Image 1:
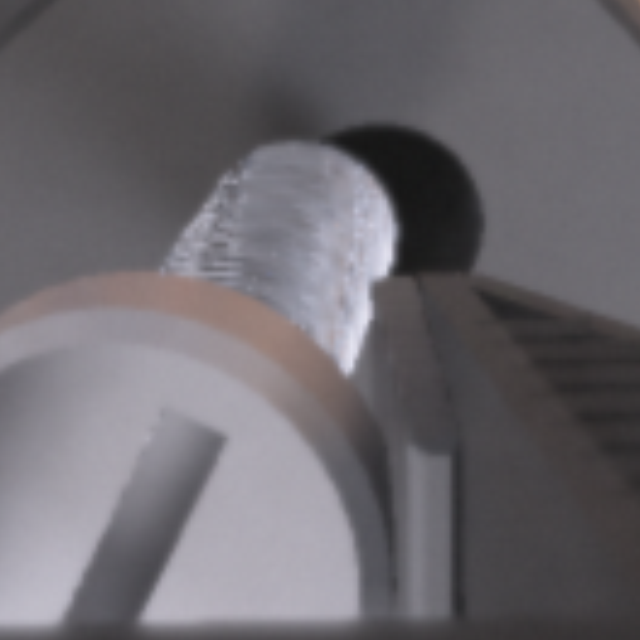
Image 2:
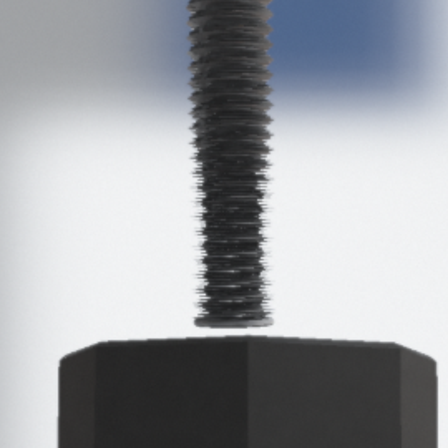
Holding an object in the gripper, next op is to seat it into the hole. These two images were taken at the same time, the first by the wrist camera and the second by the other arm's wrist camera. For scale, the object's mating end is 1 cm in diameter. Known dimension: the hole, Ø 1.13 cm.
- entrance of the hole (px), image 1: (379, 224)
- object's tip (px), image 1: (301, 230)
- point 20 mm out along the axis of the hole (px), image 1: (414, 357)
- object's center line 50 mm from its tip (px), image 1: (149, 522)
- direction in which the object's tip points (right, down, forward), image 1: [0.18, -0.04, 0.98]
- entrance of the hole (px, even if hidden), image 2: (224, 356)
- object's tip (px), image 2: (234, 325)
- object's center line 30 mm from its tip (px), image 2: (230, 62)
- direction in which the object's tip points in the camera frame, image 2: [0.01, 0.99, 0.13]
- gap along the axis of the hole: 3.3 mm
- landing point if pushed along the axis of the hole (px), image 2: (233, 353)
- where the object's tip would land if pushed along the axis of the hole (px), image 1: (297, 211)
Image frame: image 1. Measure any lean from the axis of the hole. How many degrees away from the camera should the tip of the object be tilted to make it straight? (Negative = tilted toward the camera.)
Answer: -8°
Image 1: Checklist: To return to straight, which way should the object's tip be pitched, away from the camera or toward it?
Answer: The tip should be pitched 8° toward the camera.
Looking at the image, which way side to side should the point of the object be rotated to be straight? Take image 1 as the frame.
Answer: Left
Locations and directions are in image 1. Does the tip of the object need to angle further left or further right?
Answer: Further left
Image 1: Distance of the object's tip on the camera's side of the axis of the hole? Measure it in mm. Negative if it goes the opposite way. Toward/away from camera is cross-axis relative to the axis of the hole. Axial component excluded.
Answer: 1.7
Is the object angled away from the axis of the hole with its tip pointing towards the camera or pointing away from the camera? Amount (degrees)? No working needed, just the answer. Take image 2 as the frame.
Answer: away, 11°
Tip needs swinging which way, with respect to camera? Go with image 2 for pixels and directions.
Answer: Toward the camera.
